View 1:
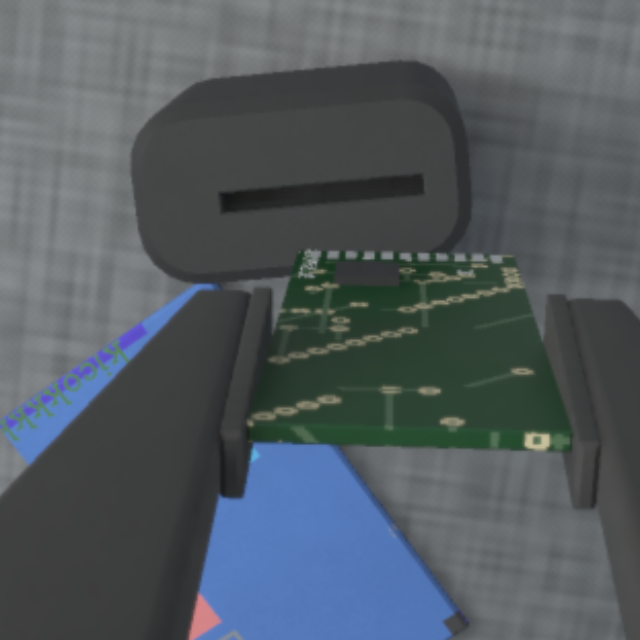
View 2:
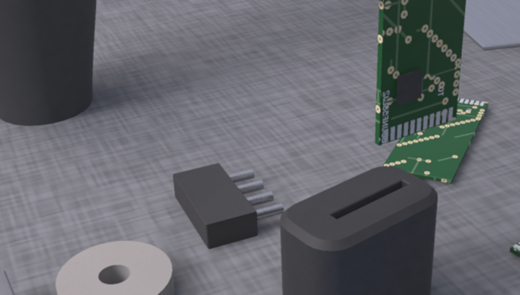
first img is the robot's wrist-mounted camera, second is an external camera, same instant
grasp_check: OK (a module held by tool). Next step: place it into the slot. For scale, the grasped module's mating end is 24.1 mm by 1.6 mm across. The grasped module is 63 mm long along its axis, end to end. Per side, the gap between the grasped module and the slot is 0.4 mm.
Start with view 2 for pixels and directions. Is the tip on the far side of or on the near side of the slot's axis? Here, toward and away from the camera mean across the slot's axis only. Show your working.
Tip at (416, 131), slot at (370, 198)
Gap along the axis ≈ 17.8 mm
Pushed straight in, it lands at (412, 193)
Its miss has a component of 7.1 px to the far side
Scale that way ≈ 2.11 px/mm
Offset = 7.1 / 2.11 = 3.4 mm
Answer: Far side
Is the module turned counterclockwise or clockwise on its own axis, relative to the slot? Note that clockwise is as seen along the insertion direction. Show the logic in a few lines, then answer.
Across its tip, its midline runs from (376, 145) to (454, 118)
Matched to the slot, that would run from (380, 147) to (450, 116)
So it's rolled about 7° clockwise
Answer: Clockwise
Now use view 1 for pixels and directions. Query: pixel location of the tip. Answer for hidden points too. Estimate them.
(405, 259)
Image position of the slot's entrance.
(322, 194)
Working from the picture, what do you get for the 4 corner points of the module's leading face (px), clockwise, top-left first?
(298, 249), (513, 254), (513, 268), (298, 263)
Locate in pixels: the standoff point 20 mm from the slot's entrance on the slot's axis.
(313, 225)
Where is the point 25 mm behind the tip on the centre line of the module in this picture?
(406, 313)
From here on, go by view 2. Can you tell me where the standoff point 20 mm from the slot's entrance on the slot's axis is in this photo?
(372, 128)
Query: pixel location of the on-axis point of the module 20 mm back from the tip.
(420, 55)
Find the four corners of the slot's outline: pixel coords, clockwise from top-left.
(330, 214), (402, 179), (408, 183), (336, 218)
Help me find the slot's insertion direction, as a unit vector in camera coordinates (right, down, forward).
[0.04, 0.88, 0.48]
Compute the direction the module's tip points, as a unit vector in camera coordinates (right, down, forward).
[0.04, 0.88, 0.48]
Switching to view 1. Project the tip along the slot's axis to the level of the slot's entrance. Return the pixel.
(405, 228)
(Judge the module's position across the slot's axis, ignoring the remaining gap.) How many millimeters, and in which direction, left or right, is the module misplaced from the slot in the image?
10.2 mm, right
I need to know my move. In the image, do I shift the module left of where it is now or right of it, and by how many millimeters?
Left of it, 10.2 mm
